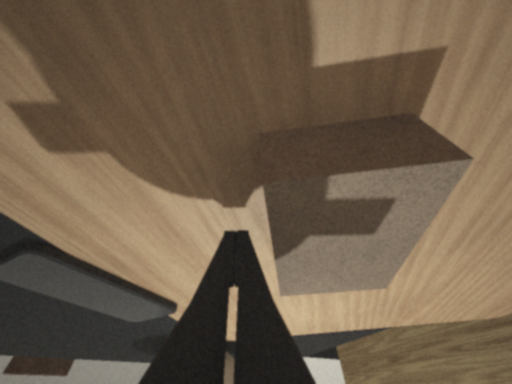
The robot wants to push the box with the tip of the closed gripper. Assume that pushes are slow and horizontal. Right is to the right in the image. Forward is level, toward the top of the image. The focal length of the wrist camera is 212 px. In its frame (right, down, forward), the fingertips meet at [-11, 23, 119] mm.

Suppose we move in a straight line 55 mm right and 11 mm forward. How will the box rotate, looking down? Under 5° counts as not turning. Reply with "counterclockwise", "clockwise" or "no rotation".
no rotation

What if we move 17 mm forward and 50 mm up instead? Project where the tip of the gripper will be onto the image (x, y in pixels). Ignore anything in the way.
[226, 328]
